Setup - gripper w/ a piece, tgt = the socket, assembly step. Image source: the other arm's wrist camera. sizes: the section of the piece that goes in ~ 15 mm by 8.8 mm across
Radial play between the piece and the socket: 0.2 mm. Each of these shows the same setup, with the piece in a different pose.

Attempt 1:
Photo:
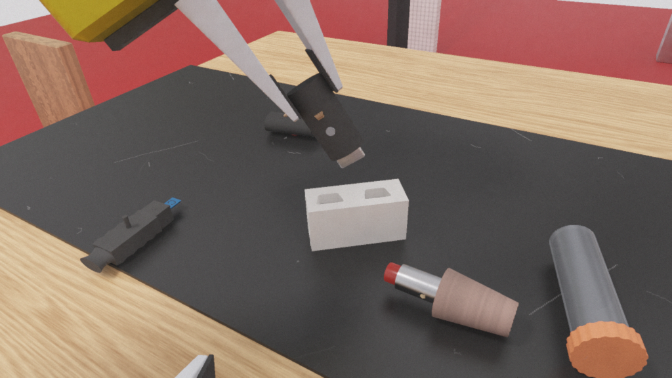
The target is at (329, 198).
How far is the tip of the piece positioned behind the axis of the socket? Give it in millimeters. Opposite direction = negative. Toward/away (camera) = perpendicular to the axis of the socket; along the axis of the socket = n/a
3
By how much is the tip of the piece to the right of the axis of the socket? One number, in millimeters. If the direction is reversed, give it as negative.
14
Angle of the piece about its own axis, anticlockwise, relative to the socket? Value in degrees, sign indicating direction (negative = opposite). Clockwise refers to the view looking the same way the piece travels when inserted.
-10
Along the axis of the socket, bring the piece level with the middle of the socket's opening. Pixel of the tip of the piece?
(354, 194)
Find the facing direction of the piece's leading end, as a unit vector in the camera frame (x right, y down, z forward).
[0.54, 0.75, 0.38]

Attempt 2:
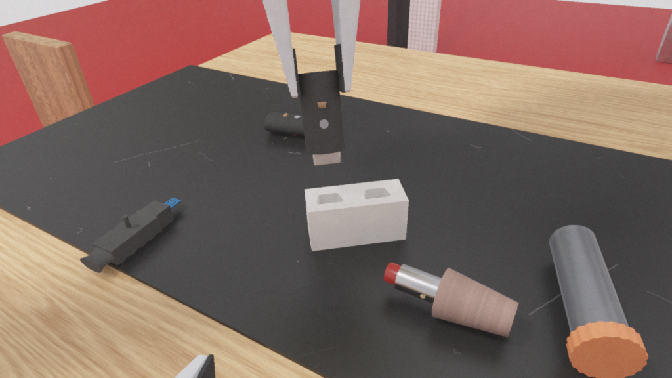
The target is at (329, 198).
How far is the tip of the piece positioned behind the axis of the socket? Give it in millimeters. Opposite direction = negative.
5
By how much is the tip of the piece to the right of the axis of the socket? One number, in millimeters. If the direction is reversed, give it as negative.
0
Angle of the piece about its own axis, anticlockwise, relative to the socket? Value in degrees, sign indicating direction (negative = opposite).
0
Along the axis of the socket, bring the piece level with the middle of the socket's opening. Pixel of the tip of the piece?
(328, 193)
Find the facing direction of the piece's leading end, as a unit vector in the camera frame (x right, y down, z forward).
[0.09, 0.95, 0.29]

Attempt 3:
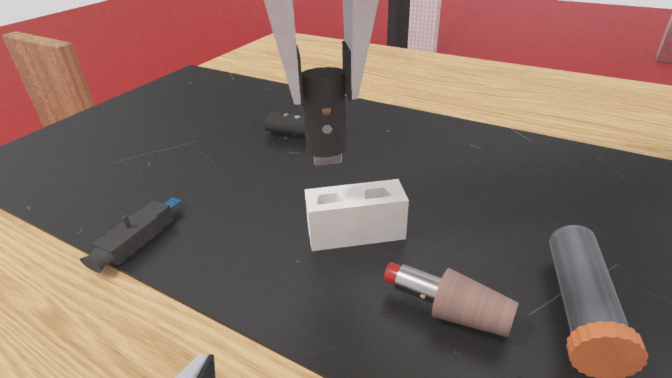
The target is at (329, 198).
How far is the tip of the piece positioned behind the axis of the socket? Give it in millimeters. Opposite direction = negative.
0
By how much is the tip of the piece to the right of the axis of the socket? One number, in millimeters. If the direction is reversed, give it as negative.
0
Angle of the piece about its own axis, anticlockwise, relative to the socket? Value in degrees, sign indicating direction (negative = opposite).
0
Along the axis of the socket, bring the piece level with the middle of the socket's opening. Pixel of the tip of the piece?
(329, 198)
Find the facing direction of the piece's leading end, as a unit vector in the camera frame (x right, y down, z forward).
[0.03, 0.82, 0.57]

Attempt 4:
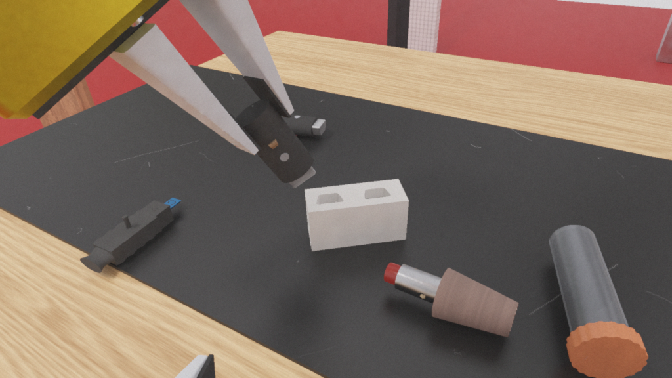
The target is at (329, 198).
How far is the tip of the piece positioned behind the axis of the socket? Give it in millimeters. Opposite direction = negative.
-1
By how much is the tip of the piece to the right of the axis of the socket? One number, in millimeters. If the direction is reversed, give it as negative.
-14
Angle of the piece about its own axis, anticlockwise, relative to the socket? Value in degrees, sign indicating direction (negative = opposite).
11
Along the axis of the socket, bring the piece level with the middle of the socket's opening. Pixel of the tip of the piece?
(305, 201)
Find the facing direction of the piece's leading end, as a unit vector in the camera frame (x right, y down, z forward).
[0.46, 0.60, 0.65]

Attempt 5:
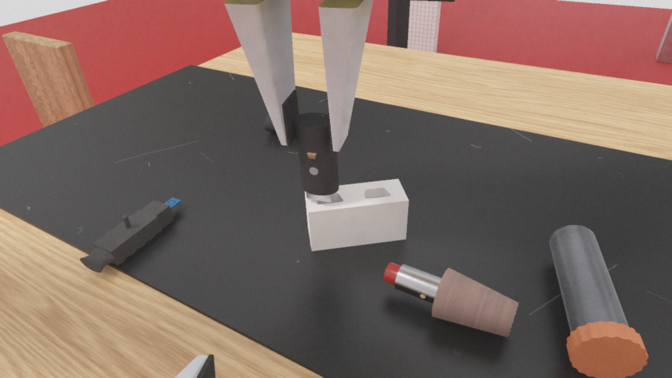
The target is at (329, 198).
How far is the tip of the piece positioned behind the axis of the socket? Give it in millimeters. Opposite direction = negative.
-1
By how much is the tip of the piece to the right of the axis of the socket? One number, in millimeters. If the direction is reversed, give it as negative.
-5
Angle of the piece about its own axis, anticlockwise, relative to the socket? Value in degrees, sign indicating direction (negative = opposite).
-25
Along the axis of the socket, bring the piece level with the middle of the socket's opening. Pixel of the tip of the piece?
(321, 199)
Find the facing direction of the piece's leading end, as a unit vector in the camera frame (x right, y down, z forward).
[0.04, 0.79, 0.61]
